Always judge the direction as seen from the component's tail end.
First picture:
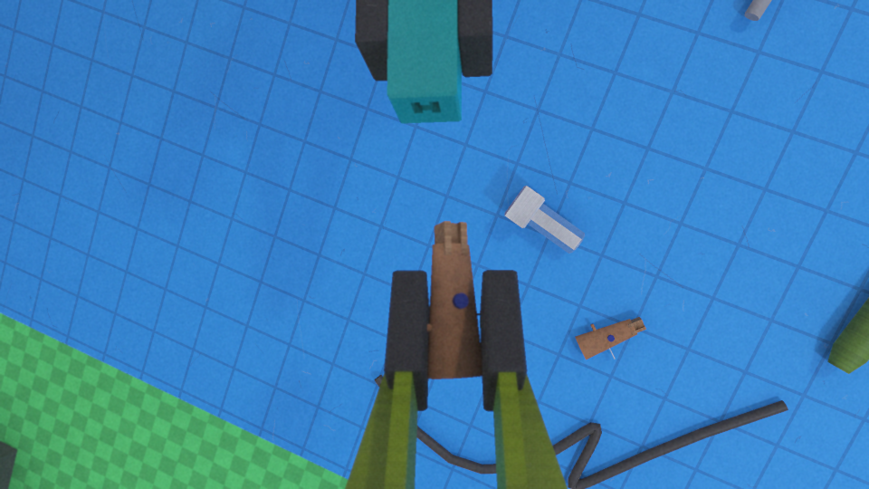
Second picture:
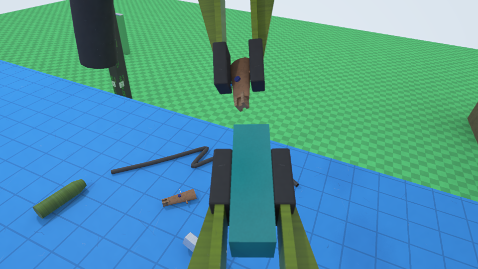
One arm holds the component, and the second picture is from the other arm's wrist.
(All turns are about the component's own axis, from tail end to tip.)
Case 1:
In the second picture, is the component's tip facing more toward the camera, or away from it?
toward
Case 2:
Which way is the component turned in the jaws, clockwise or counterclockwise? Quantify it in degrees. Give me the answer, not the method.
clockwise, 26°
